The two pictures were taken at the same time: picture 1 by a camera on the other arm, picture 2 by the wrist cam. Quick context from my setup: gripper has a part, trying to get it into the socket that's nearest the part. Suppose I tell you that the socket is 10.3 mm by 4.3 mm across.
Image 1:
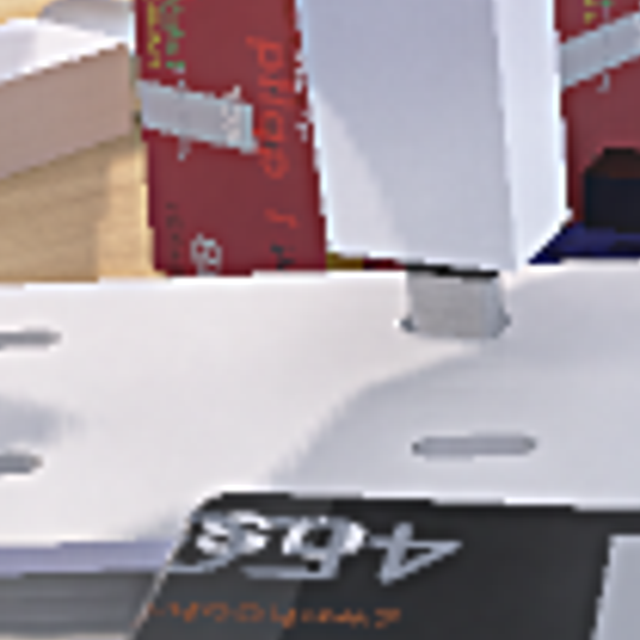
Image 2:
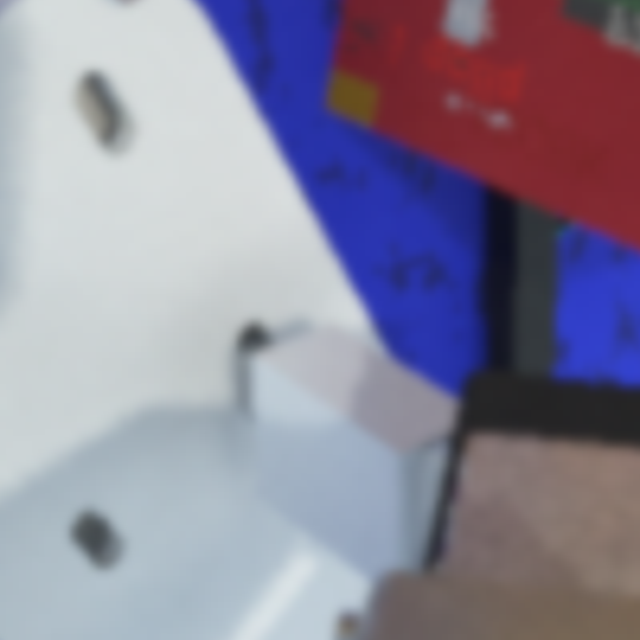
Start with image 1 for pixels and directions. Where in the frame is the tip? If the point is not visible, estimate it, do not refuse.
x=458, y=328
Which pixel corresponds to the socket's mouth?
x=454, y=322
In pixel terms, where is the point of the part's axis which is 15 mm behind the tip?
x=441, y=167
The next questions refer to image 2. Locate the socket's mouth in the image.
x=260, y=353
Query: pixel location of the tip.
x=246, y=376
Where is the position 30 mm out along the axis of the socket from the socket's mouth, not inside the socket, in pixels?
x=461, y=469
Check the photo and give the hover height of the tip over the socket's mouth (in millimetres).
0.6
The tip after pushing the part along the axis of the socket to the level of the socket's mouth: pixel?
x=242, y=374
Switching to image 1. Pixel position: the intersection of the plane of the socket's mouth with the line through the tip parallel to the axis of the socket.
x=458, y=335
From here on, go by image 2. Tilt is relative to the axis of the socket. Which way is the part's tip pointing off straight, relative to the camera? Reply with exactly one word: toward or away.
away
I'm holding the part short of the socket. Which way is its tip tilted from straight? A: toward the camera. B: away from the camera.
B
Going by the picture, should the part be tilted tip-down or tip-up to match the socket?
tip-down
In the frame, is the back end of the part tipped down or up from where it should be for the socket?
down
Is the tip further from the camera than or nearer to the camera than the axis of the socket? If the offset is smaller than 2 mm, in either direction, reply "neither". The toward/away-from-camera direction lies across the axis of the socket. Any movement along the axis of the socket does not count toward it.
neither
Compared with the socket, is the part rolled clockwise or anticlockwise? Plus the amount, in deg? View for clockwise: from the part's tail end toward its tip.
29.6° clockwise
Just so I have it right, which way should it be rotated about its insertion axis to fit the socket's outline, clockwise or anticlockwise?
Anticlockwise
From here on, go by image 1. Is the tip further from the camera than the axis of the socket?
no
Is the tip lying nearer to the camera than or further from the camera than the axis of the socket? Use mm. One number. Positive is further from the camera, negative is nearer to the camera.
-3.1
